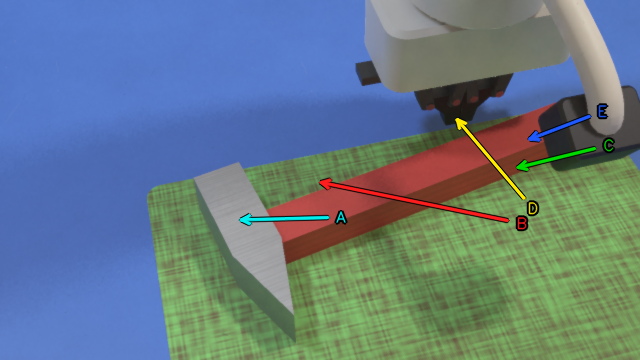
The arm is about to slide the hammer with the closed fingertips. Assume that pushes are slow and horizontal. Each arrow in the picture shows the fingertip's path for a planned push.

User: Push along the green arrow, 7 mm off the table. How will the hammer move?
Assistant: It slides along with almost no turn.
